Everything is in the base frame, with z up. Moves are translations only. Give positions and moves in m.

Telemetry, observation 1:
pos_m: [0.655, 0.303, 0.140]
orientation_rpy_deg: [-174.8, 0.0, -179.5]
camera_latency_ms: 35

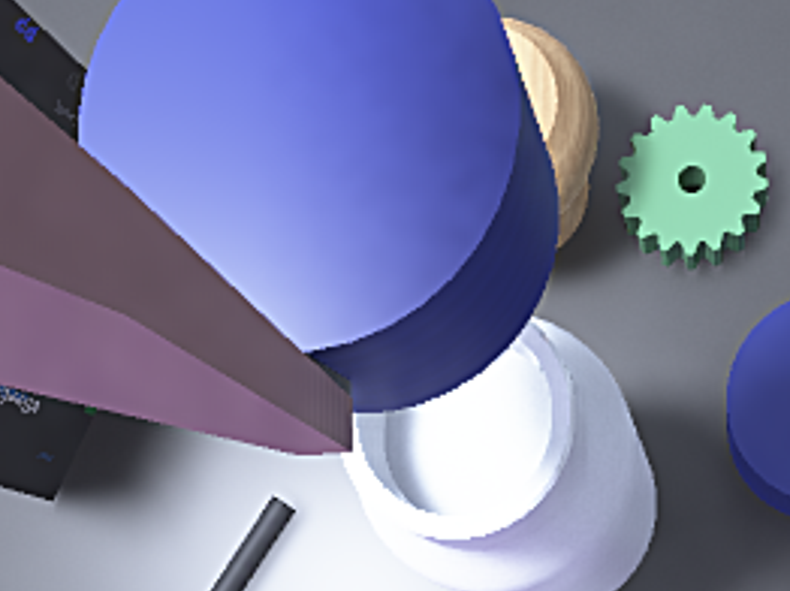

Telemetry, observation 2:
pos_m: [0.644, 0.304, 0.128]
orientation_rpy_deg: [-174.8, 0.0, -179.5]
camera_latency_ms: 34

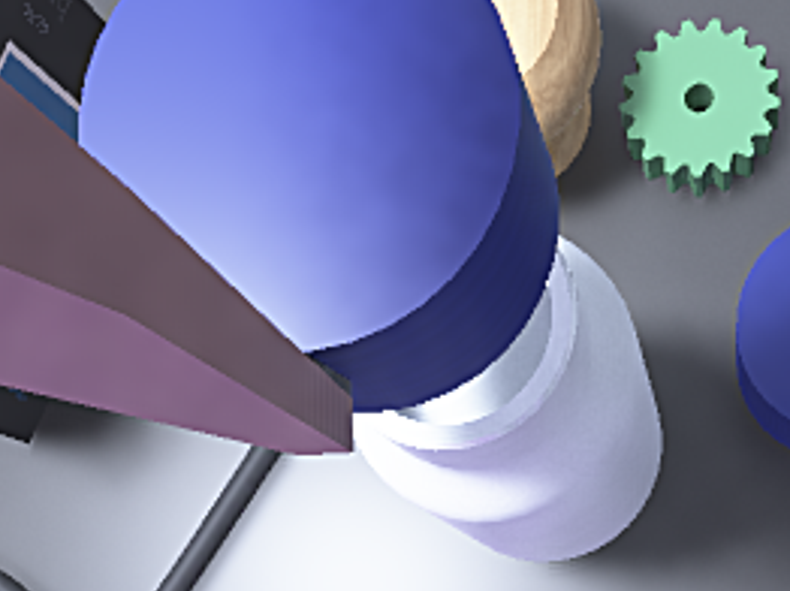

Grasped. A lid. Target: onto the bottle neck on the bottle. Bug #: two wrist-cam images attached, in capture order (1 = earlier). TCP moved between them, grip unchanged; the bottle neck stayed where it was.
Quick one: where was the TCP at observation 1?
[0.655, 0.303, 0.140]
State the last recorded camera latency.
34 ms
